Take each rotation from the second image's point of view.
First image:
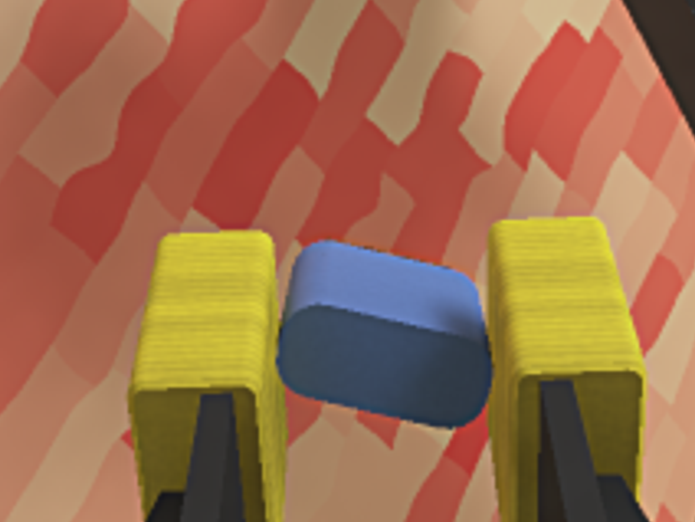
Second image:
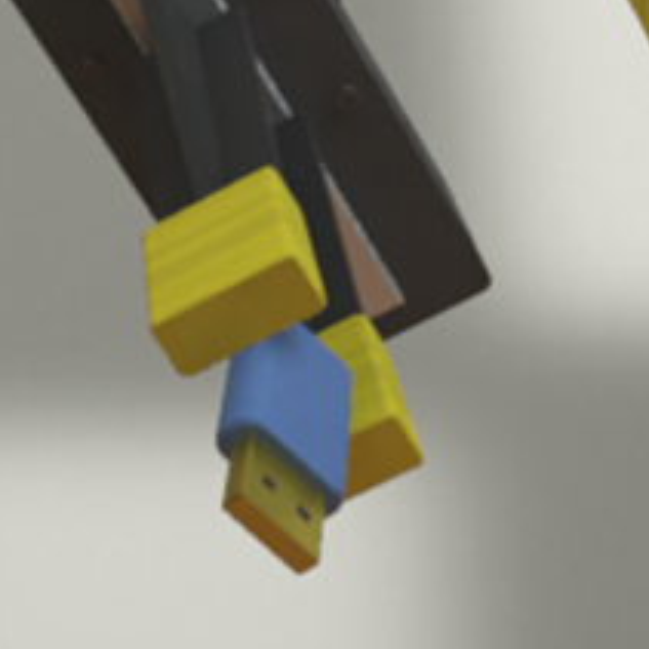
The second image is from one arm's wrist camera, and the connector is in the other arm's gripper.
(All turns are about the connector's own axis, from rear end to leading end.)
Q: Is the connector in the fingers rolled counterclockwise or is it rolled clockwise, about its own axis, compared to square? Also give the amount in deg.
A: 16° counterclockwise
